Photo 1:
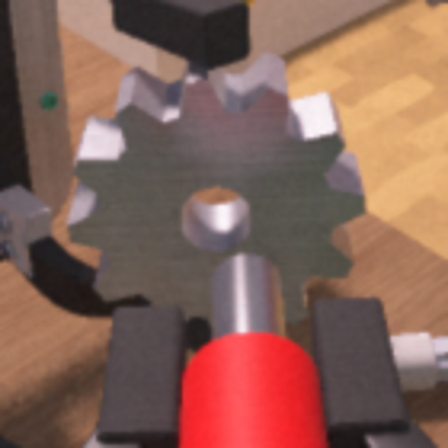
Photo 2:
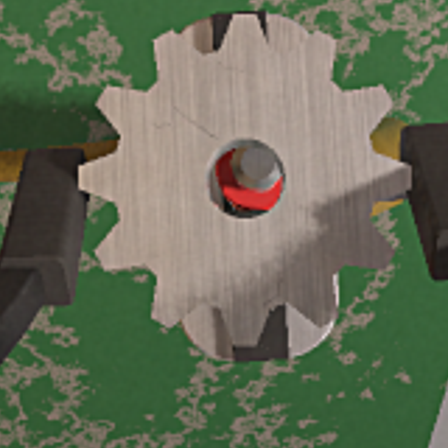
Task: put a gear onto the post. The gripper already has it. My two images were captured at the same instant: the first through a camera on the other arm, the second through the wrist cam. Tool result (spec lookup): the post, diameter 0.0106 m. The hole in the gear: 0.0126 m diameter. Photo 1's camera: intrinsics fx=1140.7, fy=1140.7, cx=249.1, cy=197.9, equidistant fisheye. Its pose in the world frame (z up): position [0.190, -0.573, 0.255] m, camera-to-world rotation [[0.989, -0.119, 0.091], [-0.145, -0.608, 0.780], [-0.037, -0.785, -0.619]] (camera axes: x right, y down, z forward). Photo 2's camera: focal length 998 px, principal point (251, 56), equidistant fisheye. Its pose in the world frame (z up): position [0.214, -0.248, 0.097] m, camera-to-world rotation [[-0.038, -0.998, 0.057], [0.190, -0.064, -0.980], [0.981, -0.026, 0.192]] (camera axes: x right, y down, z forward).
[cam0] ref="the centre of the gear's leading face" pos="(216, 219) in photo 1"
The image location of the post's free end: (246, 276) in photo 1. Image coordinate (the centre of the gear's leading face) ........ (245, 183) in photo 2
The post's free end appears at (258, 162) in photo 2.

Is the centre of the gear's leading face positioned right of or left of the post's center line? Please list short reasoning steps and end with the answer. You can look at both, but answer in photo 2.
Leading end at (245, 183), post at (258, 162)
Gap along the axis ≈ 23.8 mm
Pushed straight on, it lands at (245, 188)
Its miss has a component of 12.3 px left
Scale that way ≈ 5.06 px/mm
Offset = 12.3 / 5.06 = 2.4 mm
Answer: Left
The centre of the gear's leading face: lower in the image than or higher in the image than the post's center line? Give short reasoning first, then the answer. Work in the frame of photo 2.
Leading end at (245, 183), post at (258, 162)
Gap along the axis ≈ 23.8 mm
Pushed straight on, it lands at (245, 188)
Its miss has a component of 25.3 px down in the image
Scale that way ≈ 5.05 px/mm
Offset = 25.3 / 5.05 = 5.0 mm
Answer: Lower
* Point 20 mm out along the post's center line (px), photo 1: (243, 215)
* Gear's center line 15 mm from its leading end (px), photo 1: (216, 181)
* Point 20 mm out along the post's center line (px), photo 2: (259, 155)
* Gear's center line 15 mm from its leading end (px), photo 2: (244, 179)
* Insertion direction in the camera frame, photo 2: [0.00, 0.17, 0.99]
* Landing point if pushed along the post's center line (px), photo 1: (216, 293)
